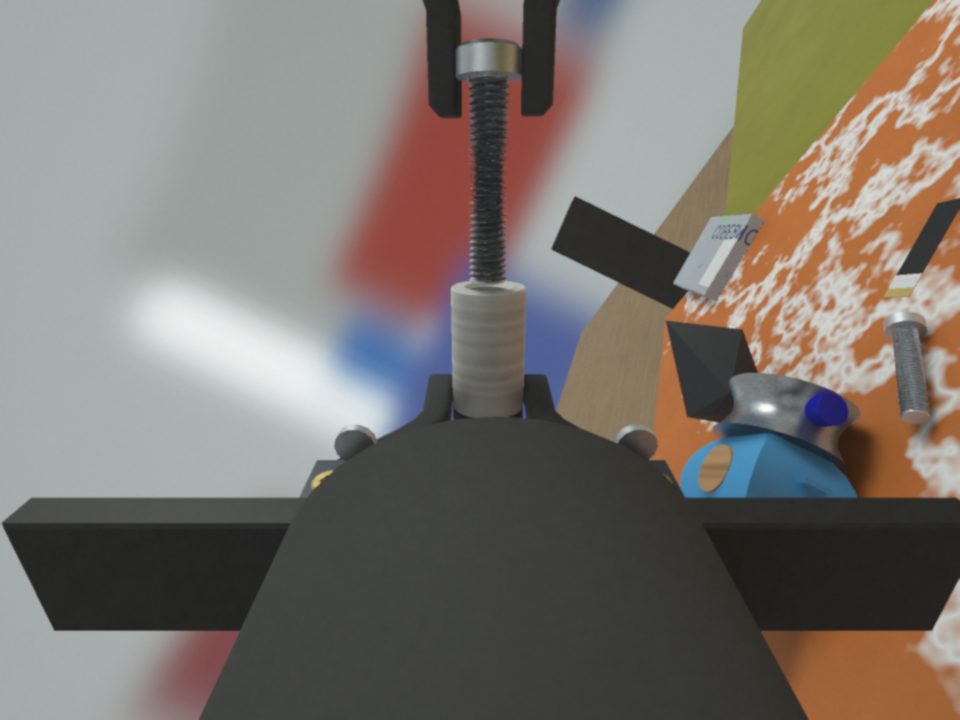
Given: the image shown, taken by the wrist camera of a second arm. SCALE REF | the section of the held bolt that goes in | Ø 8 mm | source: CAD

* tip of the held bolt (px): [487, 281]
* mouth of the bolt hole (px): [488, 286]
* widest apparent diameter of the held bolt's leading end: 36 px
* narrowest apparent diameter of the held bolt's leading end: 6 px
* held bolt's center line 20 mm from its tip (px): [488, 181]
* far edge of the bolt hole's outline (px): [488, 282]
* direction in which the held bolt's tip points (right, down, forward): [0.00, 0.95, 0.32]
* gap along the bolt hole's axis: 1.7 mm
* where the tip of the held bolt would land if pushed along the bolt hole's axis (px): [487, 289]
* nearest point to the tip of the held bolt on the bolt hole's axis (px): [488, 278]
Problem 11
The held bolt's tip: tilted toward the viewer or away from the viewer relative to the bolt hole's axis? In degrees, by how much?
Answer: 0°
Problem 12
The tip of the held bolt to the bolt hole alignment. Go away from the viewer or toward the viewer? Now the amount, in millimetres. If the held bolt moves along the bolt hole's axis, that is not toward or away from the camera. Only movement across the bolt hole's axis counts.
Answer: 3.4 mm away
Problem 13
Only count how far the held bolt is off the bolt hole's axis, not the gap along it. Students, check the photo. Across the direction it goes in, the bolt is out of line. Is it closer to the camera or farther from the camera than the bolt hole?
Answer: Closer
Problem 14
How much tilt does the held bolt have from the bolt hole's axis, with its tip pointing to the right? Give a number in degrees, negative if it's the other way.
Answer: 0
